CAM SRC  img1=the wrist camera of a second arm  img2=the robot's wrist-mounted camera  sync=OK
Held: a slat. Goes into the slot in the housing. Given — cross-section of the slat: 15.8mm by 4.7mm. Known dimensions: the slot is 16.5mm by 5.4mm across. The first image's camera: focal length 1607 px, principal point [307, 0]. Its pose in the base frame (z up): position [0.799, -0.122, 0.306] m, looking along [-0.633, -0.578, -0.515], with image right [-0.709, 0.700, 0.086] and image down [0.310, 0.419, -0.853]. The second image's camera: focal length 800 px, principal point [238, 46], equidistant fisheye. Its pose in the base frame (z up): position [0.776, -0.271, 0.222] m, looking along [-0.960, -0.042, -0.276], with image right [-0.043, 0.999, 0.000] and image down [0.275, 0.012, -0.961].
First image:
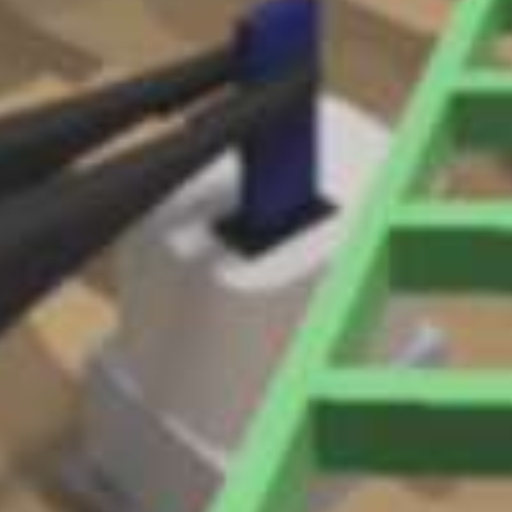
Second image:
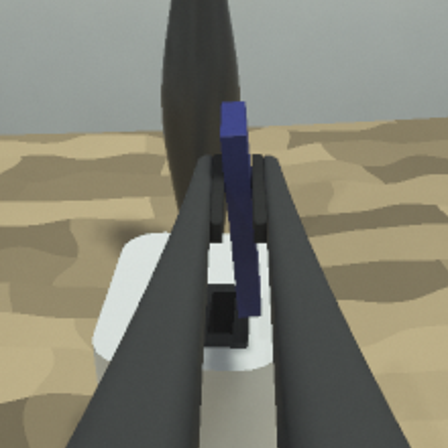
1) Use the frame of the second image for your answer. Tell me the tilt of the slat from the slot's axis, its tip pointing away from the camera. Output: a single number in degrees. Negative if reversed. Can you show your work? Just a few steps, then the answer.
Tip at [249, 295]
30 mm back along its center line: [238, 171]
If it were straight, that would be at [250, 167]
The difference has a component of 3.0 px toward the camera
At about 2.15 px/mm, that's 3.0 / 2.15 = 1.4 mm
Its back end leans asin(1.4 / 30) = 3° that way, so its tip points away from the camera
Final answer: 3

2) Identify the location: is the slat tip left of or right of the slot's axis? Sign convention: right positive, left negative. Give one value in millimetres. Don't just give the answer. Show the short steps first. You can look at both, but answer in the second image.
Tip at [249, 295], slot at [222, 311]
Gap along the axis ≈ 8.6 mm
Pushed straight in, it lands at [249, 327]
Its miss has a component of 27.2 px right
Scale that way ≈ 4.58 px/mm
Offset = 27.2 / 4.58 = 5.9 mm
Final answer: 5.9

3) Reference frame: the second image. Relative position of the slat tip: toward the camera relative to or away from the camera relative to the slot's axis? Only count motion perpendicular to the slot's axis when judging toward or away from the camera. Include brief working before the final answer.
The second image: tip at [249, 295], slot at [222, 311]
The first image: tip at [279, 207], slot at [274, 215]
Let g be the gap along the axis, d the offset away from the second image's camera, and s the offset to the right in the second image
s ≈ 6.0 mm
In the second image it looks 3.5 mm out along the axis: 0.82 g + 0.57 d - 0.01 s = 3.5
In the first image it looks 0.7 mm across the axis (right is positive): 0.65 d + 0.76 s = 0.7
Solving: g = 8.5 mm, d = -5.9 mm
Final answer: Toward

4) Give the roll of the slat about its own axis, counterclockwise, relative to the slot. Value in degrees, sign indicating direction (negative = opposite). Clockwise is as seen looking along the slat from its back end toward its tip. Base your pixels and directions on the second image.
2
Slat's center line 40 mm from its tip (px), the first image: [276, 13]
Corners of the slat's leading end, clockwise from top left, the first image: [238, 222], [300, 182], [319, 193], [258, 233]
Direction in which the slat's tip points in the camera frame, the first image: [0.01, 0.87, 0.50]
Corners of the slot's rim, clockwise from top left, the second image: [212, 291], [236, 292], [232, 334], [207, 333]
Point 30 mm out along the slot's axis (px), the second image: [221, 193]
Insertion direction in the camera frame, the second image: [0.00, 0.96, 0.28]
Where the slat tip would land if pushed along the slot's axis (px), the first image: [276, 245]
